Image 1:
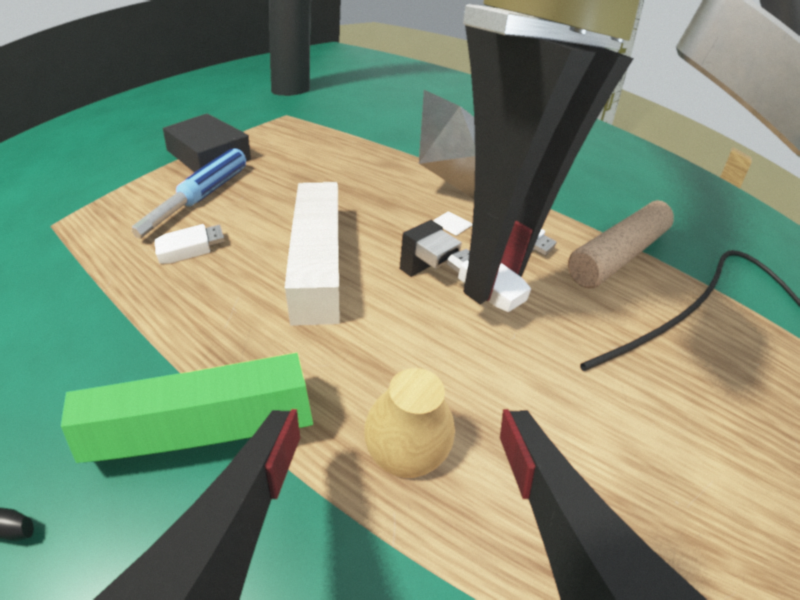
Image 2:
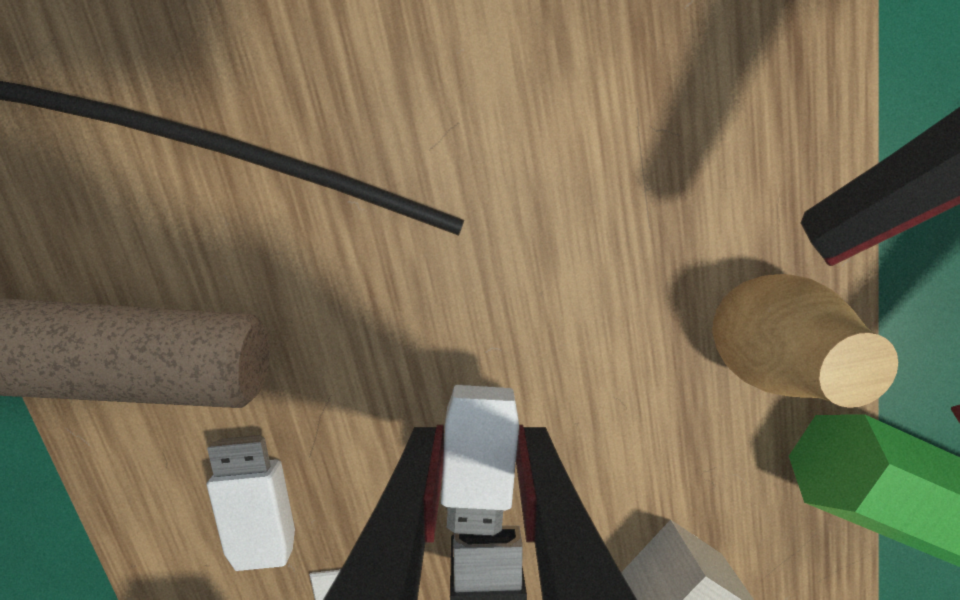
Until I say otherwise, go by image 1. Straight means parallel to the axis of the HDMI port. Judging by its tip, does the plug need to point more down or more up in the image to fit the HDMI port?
down

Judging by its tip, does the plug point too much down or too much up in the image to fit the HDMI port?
up

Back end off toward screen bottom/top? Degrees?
Toward screen bottom, 2°

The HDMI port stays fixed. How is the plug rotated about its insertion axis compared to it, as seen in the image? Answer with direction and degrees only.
clockwise 2 degrees

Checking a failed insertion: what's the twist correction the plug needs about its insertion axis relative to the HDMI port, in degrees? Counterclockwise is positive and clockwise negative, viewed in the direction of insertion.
2°

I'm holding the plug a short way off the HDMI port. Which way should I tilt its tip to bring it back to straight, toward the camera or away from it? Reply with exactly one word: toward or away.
toward

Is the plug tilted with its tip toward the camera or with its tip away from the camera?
It's tilted 3° with its tip away from the camera.

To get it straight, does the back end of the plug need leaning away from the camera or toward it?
Away from the camera

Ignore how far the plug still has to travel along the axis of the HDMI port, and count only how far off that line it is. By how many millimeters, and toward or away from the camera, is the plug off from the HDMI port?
2.5 mm away from the camera.

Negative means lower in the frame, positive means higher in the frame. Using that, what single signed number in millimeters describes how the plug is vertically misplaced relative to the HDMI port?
+2.4 mm
